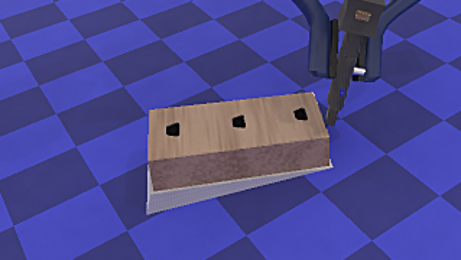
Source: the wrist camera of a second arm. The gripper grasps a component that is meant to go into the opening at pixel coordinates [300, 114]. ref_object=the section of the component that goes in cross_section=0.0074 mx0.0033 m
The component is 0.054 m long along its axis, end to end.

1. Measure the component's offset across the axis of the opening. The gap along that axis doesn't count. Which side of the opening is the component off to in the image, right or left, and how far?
Right, 11 mm
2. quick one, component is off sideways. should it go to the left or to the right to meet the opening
to the left
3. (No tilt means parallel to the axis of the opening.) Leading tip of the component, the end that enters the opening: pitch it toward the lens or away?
Away
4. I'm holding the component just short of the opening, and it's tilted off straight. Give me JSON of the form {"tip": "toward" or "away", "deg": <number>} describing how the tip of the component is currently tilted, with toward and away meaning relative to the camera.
{"tip": "toward", "deg": 3}
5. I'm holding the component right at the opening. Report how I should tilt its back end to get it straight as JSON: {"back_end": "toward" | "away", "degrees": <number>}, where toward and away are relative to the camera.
{"back_end": "toward", "degrees": 3}
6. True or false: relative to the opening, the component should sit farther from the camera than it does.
True
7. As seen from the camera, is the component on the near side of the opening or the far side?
near
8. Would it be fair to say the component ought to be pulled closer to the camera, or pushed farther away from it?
pushed
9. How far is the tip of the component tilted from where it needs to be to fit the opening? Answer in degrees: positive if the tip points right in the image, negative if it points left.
-12°
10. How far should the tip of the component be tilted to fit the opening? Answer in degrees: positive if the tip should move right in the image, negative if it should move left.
+12°
